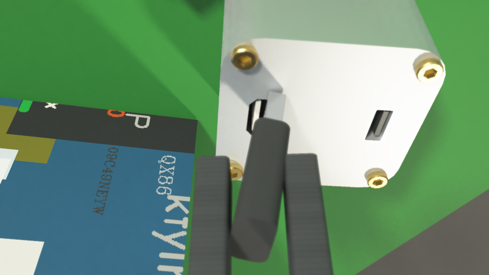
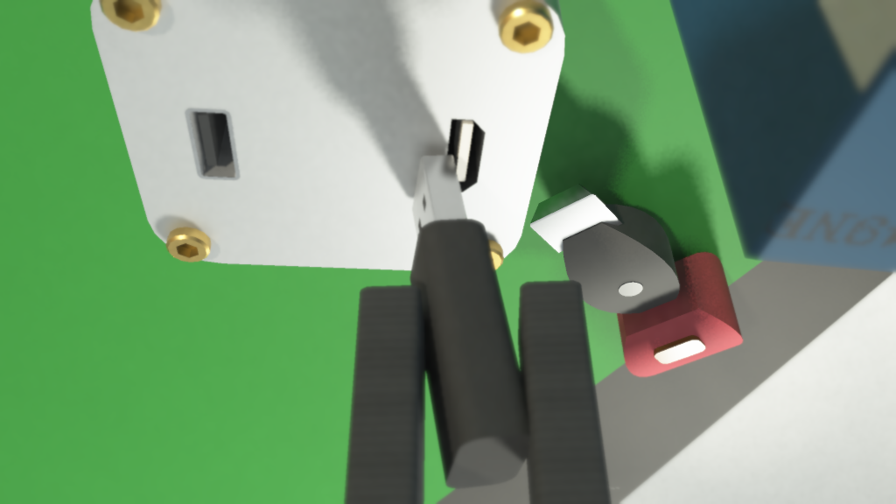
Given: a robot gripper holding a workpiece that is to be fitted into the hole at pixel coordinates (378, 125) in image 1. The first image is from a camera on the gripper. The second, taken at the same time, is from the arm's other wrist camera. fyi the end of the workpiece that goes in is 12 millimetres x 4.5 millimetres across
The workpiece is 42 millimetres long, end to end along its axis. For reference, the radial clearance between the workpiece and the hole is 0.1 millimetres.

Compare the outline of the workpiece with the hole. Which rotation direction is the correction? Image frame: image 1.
Counterclockwise
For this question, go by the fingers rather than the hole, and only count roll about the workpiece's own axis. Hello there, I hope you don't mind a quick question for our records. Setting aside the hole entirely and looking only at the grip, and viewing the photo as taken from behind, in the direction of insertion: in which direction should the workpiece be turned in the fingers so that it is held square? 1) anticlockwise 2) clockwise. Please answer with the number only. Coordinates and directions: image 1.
1
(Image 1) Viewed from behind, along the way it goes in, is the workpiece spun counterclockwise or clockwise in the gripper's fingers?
clockwise
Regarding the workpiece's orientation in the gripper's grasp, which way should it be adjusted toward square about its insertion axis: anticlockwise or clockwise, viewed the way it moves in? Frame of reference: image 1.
Anticlockwise
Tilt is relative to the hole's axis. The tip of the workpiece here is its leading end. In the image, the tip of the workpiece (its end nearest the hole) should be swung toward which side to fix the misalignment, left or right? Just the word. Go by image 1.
left
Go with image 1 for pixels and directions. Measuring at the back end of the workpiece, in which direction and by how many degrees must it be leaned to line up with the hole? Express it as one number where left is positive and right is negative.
-7.5°
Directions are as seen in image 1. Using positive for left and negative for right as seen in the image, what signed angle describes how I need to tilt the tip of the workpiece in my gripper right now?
7.5°
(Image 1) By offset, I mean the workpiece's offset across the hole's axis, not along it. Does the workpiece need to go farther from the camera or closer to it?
Farther from the camera, by 13.9 mm.
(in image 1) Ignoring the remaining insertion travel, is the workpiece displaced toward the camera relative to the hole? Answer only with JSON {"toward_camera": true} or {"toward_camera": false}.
{"toward_camera": true}
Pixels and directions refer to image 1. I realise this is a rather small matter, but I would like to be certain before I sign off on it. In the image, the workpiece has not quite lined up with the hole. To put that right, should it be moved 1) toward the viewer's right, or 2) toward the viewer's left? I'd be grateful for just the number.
1
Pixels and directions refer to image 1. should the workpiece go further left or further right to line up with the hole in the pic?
further right
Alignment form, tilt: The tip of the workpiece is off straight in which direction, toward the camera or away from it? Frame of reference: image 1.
The tip is off straight by 6.1° away from the camera.
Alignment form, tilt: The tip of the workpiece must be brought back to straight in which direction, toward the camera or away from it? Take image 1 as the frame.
The tip must be brought back 6.1° toward the camera.
